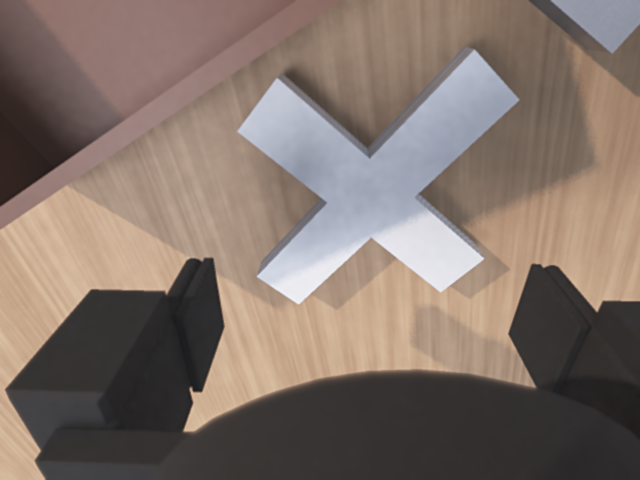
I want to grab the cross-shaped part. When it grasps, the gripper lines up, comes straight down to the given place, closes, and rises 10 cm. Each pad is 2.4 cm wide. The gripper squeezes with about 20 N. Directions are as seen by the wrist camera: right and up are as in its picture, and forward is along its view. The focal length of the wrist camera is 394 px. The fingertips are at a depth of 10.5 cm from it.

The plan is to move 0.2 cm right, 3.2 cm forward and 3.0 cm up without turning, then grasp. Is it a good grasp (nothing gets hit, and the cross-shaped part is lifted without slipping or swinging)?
Yes

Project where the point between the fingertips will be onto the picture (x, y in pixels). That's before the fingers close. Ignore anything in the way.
(361, 197)

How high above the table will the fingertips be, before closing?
0.5 cm
